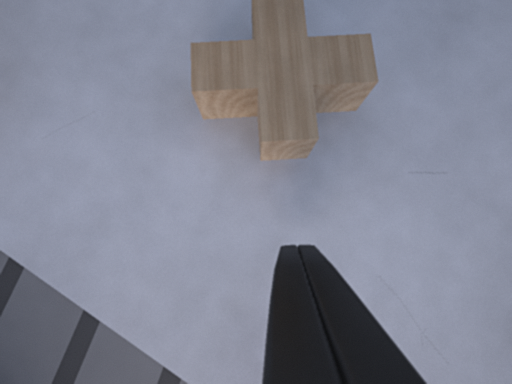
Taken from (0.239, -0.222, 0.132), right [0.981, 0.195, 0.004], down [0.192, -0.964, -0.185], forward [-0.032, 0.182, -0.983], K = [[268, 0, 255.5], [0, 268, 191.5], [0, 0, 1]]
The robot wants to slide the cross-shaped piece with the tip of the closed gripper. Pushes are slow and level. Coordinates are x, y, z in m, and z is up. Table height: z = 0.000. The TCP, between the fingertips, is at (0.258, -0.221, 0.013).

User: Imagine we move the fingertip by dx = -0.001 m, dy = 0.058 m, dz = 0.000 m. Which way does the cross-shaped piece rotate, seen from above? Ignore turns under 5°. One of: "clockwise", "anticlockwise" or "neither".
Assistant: anticlockwise

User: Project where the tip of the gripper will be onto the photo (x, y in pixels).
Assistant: (316, 127)

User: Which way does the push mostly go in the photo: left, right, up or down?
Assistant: up

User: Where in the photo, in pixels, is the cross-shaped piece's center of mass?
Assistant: (280, 79)

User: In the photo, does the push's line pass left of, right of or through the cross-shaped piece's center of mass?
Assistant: Right of it

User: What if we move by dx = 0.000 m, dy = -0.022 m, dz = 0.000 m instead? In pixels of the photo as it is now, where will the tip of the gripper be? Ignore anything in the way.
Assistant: (288, 303)

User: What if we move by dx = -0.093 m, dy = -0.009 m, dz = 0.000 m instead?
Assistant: (83, 227)

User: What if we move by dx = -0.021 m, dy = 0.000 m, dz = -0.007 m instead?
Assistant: (249, 240)

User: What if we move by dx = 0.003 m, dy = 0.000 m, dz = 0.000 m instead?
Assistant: (304, 251)

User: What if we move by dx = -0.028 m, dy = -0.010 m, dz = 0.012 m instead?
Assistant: (225, 263)
